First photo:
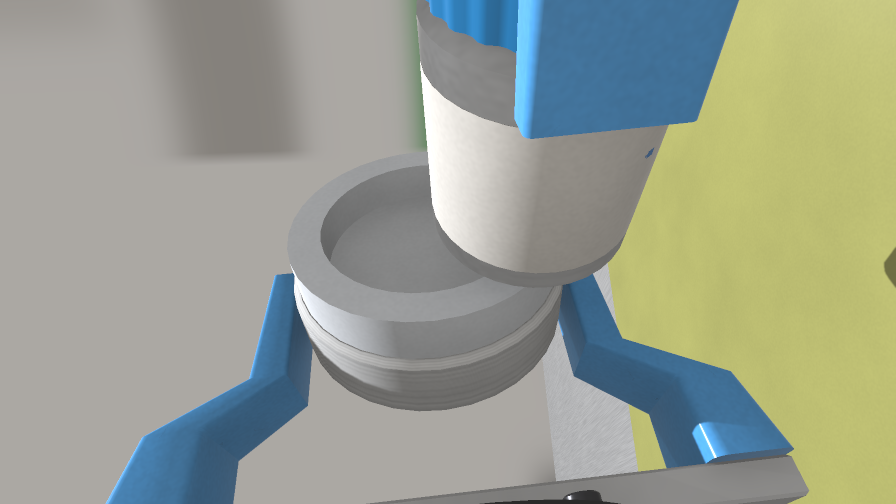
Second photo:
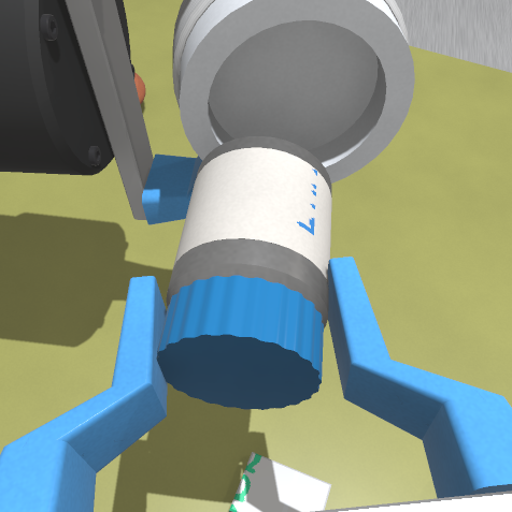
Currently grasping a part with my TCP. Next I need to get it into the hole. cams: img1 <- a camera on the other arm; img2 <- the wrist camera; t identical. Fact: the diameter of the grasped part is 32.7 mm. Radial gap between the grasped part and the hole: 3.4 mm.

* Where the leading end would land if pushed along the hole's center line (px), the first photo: (526, 235)
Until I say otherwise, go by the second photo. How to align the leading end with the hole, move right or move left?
Right
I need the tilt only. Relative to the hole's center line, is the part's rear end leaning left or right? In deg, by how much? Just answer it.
11.1° left
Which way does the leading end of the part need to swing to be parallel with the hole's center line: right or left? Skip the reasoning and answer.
Left
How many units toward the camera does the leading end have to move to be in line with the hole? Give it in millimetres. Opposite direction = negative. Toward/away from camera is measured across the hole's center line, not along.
16.9
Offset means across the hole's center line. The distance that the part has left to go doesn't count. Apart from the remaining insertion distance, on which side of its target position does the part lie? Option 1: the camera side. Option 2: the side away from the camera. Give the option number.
2
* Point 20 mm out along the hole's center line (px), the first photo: (412, 122)
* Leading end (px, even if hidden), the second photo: (264, 184)
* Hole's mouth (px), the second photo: (297, 107)
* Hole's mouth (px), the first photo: (423, 219)
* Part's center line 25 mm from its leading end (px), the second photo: (253, 265)
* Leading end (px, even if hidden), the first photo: (527, 216)
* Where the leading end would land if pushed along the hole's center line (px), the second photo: (262, 172)
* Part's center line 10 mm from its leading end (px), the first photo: (533, 174)
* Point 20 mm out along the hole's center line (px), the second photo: (310, 168)
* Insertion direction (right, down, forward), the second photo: [-0.09, -0.79, 0.61]
